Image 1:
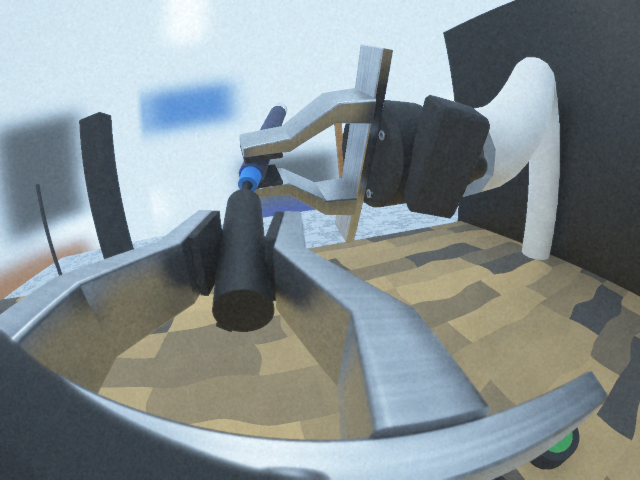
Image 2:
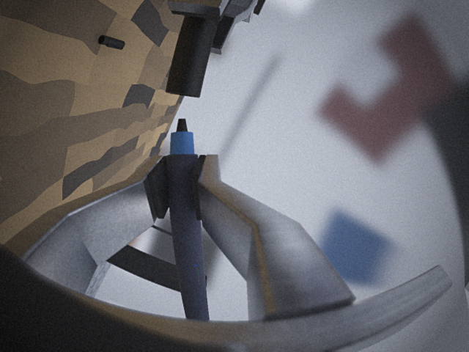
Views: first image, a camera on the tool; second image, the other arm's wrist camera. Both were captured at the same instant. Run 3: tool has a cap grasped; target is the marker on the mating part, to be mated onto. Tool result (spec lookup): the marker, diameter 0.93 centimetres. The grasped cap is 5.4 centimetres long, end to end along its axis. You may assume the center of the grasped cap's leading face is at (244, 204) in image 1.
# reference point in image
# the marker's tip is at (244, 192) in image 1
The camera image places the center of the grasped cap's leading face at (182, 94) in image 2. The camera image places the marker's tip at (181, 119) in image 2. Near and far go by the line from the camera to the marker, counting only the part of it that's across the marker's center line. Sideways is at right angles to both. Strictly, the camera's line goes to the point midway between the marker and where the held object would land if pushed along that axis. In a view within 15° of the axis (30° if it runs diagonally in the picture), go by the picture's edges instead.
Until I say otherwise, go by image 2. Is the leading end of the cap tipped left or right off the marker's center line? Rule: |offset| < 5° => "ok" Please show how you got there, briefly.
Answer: Leading end at (182, 94)
30 mm back along its center line: (200, 22)
If it were straight, that would be at (186, 30)
The difference has a component of 12.7 px right
At about 2.54 px/mm, that's 12.7 / 2.54 = 5.0 mm
Its rear end leans asin(5.0 / 30) = 10° that way, so its leading end points left
=> Left
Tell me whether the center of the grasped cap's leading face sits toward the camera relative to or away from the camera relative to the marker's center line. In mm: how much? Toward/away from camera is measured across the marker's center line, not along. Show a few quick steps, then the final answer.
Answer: Image 2: leading end at (182, 94), marker at (181, 119)
Image 1: leading end at (244, 204), marker at (244, 192)
Let g be the gap along the axis, d the offset away from image 2's camera, and s the offset to the right in image 2
s ≈ 0.0 mm
In image 2 it looks 9.0 mm out along the axis: 0.98 g - 0.2 d = 9.0
In image 1 it looks 1.4 mm across the axis (right is positive): -0.8 d - 0.6 s = 1.4
Solving: g = 8.8 mm, d = -1.7 mm
=> Toward, 1.7 mm
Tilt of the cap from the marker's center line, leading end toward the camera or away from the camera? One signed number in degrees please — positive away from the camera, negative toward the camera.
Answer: 16
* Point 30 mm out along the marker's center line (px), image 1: (225, 246)
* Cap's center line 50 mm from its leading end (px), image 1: (243, 300)
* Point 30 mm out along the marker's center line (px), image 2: (184, 49)
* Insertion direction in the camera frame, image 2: [0.02, 0.99, 0.11]
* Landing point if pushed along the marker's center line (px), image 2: (182, 118)
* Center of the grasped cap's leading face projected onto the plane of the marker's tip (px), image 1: (248, 191)
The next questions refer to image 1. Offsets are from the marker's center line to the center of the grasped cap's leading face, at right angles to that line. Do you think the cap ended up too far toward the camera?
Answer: Yes
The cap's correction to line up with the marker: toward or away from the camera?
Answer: Away
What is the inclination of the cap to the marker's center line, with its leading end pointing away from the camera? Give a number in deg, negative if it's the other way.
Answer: 17
